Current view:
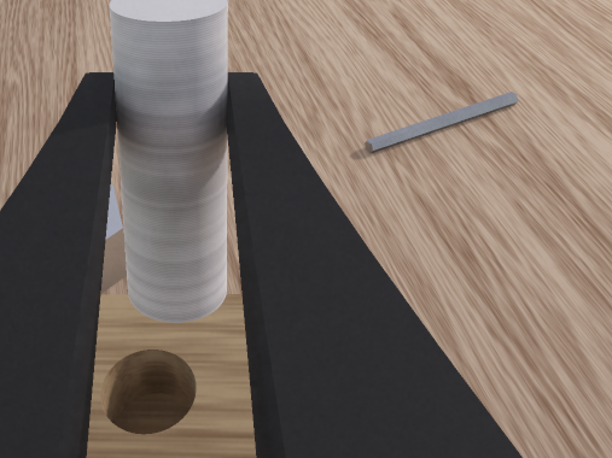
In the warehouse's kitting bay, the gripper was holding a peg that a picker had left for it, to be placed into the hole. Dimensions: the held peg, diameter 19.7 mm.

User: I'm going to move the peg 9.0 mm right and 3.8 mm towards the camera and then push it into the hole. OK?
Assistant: Not yet. That move goes the wrong way. Tilt the peg's top 5° left and 7° towards the camera, pivoting on its tip. Shift the peg 9.0 mm left and 3.8 mm towards the camera. Then guide it straight in.
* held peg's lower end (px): [177, 288]
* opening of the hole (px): [148, 389]
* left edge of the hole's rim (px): [100, 398]
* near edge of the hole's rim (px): [153, 433]
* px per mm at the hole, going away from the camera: 4.1
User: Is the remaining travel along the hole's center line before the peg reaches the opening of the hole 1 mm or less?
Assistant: no
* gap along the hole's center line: 24.3 mm
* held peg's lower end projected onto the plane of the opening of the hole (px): [187, 366]
